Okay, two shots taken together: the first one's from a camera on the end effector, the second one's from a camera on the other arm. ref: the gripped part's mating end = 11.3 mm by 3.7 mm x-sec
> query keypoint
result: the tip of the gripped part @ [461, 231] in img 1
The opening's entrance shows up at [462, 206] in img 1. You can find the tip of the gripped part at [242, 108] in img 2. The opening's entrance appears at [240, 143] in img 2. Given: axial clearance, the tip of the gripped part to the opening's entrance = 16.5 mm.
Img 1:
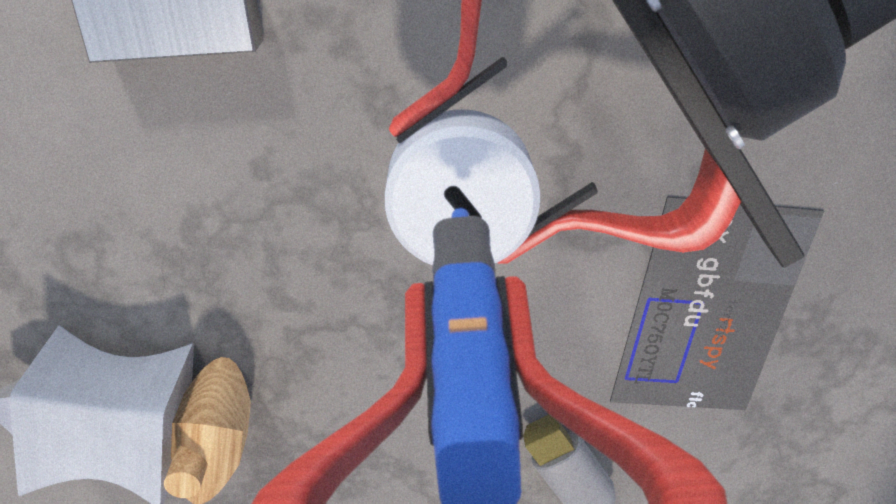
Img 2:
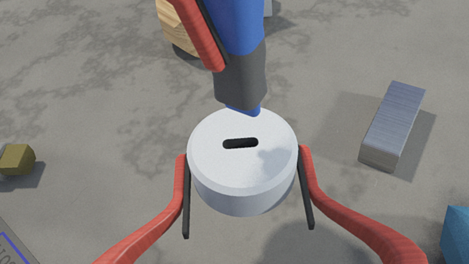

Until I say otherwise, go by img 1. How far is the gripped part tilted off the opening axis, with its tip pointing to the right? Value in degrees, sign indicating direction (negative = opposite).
0
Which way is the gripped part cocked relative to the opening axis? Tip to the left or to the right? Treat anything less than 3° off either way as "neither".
neither
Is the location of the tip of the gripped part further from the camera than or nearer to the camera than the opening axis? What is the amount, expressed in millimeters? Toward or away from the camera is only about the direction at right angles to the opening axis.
1.1 mm nearer
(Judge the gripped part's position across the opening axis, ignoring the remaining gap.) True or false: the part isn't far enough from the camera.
True
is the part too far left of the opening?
yes
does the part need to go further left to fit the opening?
no
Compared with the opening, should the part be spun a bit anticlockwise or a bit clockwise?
anticlockwise
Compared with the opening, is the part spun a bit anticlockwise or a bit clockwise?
clockwise
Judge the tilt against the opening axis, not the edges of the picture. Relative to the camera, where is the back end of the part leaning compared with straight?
Away from the camera
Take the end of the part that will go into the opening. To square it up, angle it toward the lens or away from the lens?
Away from the lens
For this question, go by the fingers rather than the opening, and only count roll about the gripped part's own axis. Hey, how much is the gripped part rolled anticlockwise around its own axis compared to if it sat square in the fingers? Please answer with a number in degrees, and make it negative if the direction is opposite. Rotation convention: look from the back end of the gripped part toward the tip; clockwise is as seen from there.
0
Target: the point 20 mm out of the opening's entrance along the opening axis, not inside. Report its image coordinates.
[466, 243]
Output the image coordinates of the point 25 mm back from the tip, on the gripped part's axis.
[465, 292]
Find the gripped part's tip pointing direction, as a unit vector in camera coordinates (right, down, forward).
[-0.02, -0.47, 0.88]
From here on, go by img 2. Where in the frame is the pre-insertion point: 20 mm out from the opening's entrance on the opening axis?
[237, 101]
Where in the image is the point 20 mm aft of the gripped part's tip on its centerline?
[236, 55]
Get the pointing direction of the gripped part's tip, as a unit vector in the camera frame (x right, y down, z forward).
[0.09, 0.63, 0.77]
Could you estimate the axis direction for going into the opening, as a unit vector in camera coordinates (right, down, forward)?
[0.06, 0.62, 0.79]
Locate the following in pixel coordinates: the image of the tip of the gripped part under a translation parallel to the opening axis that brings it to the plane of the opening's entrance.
[244, 142]
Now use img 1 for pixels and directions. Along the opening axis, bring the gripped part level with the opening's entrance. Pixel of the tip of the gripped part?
[458, 202]
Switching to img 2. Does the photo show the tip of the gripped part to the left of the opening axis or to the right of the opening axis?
right
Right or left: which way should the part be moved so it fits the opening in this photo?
left
